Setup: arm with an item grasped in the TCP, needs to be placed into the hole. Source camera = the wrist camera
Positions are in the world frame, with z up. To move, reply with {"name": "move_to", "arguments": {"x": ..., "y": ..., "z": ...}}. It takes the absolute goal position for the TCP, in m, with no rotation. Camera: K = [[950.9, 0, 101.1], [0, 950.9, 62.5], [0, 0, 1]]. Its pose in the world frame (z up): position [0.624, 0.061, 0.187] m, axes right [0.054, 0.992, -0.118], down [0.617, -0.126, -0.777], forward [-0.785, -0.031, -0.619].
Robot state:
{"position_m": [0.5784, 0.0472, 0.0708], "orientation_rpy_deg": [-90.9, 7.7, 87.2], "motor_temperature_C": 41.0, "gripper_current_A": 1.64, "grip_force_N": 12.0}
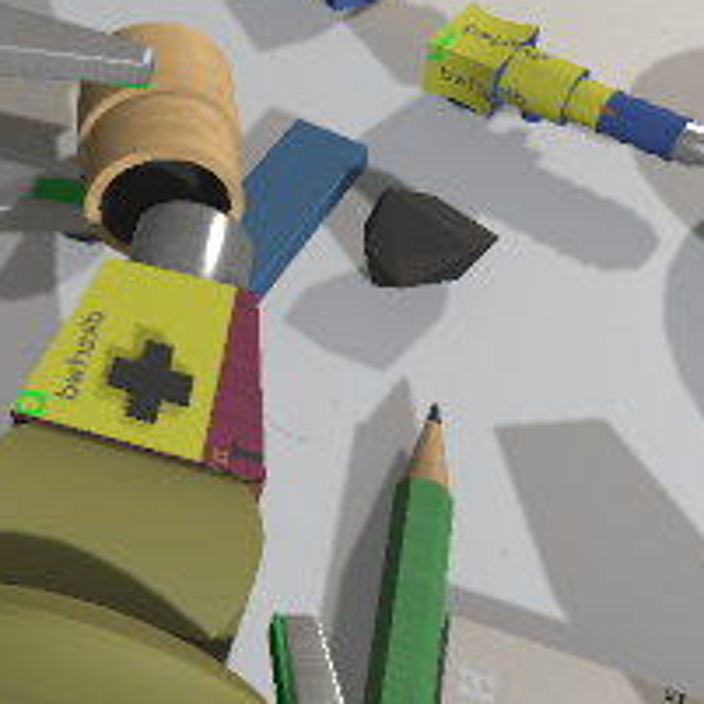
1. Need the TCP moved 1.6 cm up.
{"name": "move_to", "arguments": {"x": 0.5784, "y": 0.0472, "z": 0.0868}}
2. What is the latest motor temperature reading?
41.0 C
